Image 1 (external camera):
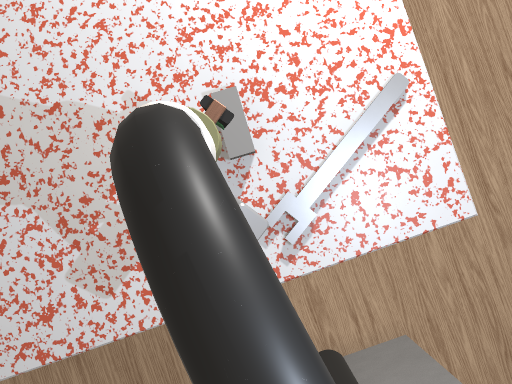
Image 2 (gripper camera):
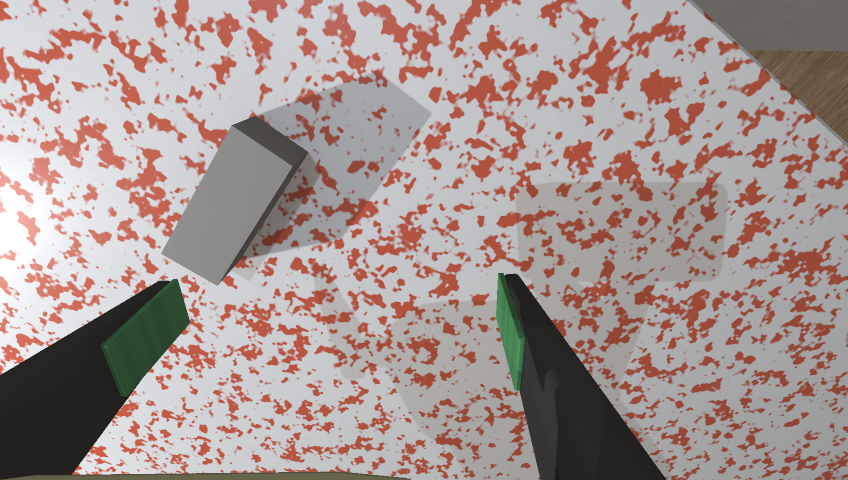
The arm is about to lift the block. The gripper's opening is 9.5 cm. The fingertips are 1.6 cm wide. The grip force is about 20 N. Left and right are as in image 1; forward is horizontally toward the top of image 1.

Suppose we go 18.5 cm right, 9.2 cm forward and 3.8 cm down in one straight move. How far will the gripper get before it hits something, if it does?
All the way
